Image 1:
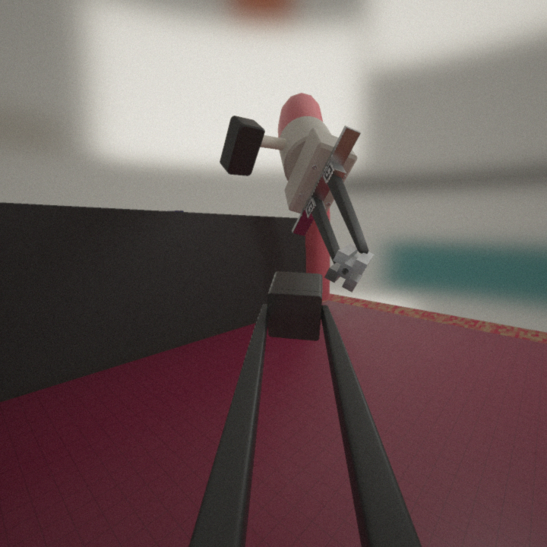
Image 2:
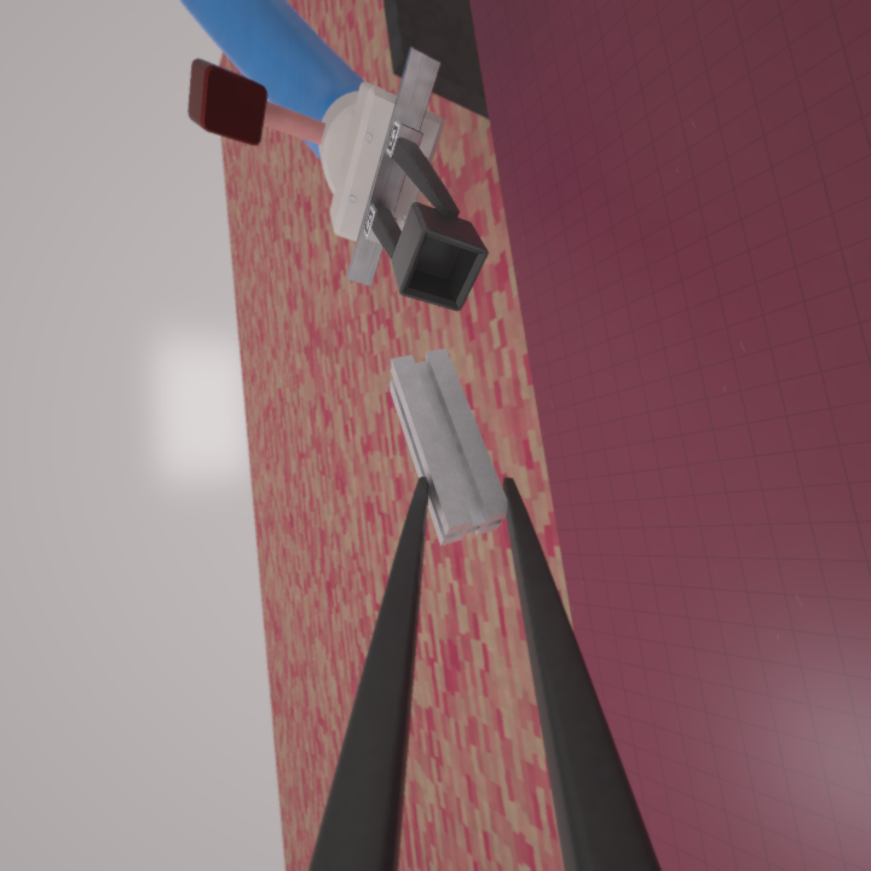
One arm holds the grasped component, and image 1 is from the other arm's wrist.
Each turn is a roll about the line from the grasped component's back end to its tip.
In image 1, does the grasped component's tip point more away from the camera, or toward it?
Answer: Toward
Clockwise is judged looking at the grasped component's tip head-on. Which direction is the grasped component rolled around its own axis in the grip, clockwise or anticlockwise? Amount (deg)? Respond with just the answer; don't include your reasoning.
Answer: Anticlockwise, 8°
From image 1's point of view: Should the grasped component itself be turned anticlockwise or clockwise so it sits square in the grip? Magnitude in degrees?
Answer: Clockwise, 8°
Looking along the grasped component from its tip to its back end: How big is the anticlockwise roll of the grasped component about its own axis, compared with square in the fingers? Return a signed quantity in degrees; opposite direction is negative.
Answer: 8
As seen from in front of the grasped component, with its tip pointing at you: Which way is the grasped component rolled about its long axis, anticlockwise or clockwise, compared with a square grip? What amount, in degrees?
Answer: Anticlockwise, 8°
